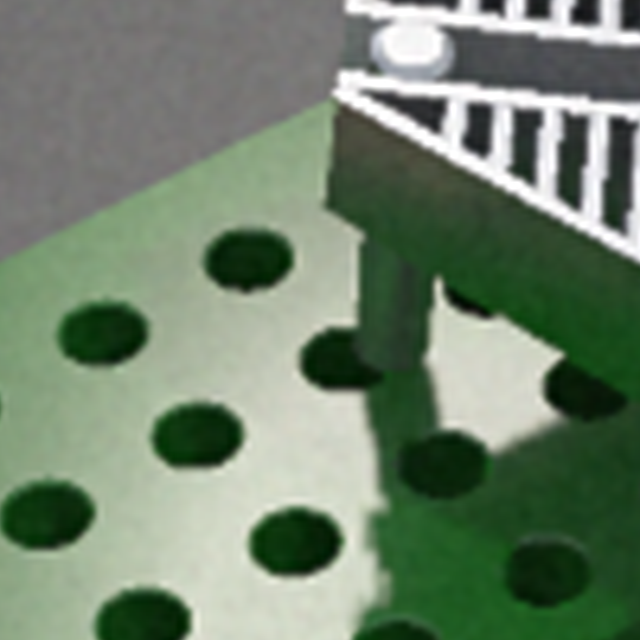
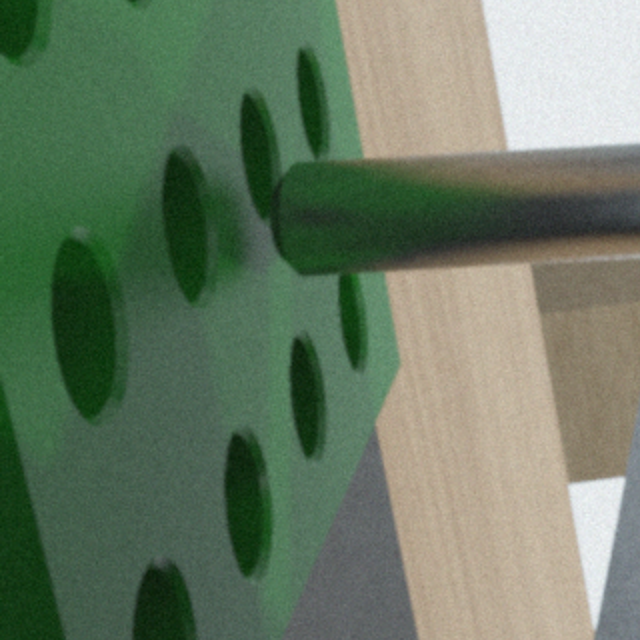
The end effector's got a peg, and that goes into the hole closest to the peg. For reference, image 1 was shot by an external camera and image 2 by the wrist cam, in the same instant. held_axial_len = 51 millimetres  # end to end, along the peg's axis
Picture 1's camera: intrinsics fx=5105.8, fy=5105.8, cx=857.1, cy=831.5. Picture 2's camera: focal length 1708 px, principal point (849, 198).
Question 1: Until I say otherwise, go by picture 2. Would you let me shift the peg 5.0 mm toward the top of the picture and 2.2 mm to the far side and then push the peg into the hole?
Not yet. Tilt the peg's tail end 3.3 deg toward the top of the picture and 6.7 deg to the far side, pivoting on its tip. Then make that move, and guide it straight in.
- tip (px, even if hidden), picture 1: (392, 349)
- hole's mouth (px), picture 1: (344, 359)
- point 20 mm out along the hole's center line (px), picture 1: (333, 233)
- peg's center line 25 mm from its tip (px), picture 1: (402, 205)
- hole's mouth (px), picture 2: (261, 156)
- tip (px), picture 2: (285, 220)
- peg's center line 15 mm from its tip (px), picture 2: (482, 208)
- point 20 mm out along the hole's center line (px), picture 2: (525, 125)
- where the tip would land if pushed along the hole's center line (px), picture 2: (262, 223)
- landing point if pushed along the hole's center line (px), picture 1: (393, 359)
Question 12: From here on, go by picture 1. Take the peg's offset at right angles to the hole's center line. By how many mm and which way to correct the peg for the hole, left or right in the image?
5.4 mm left
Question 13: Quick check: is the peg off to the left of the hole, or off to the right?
It's off to the right.
